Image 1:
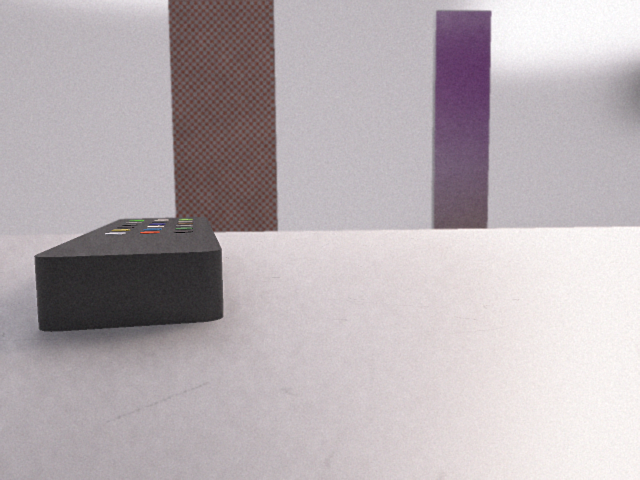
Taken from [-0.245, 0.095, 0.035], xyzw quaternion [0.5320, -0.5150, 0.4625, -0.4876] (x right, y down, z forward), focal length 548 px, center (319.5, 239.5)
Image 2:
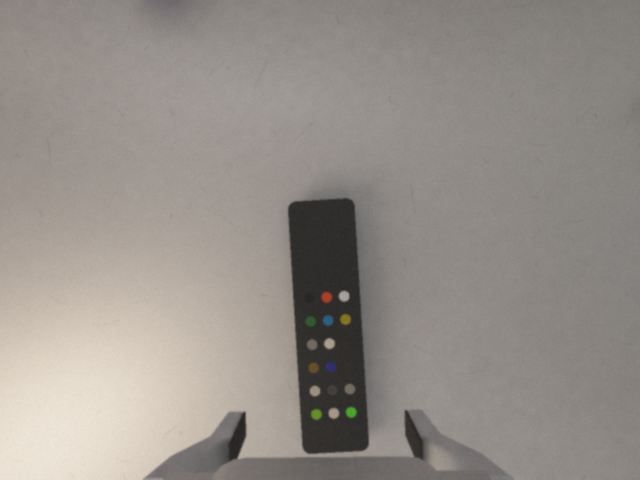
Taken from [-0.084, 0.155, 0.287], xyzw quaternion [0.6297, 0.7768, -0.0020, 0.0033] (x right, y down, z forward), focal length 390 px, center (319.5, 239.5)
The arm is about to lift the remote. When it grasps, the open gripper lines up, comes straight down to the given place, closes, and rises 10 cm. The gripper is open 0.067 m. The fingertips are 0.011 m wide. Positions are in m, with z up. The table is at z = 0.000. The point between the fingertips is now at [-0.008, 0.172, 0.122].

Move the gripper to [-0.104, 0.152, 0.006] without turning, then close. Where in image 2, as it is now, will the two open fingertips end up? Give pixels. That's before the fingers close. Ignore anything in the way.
[277, 211] and [370, 210]

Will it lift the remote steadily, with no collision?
Yes

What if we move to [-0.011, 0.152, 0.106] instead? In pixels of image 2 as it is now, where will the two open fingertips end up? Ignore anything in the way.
[211, 392] and [355, 391]

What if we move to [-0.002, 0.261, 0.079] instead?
[422, 432] and [549, 431]

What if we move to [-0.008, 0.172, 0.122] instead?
[246, 424] and [404, 422]

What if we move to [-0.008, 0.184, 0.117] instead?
[274, 423] and [427, 422]
